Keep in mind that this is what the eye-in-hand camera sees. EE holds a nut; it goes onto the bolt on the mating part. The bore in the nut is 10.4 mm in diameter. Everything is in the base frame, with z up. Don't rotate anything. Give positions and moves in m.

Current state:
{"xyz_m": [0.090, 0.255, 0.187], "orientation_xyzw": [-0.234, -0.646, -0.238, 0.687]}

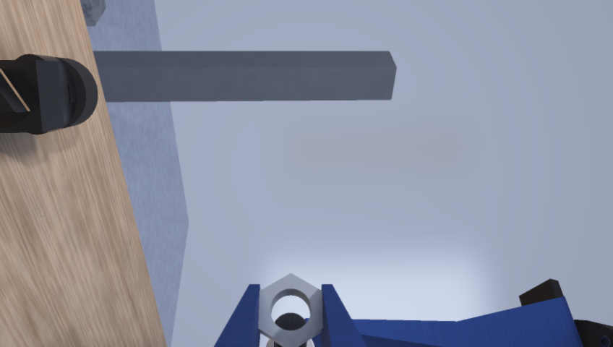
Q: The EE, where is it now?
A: [0.090, 0.255, 0.187]
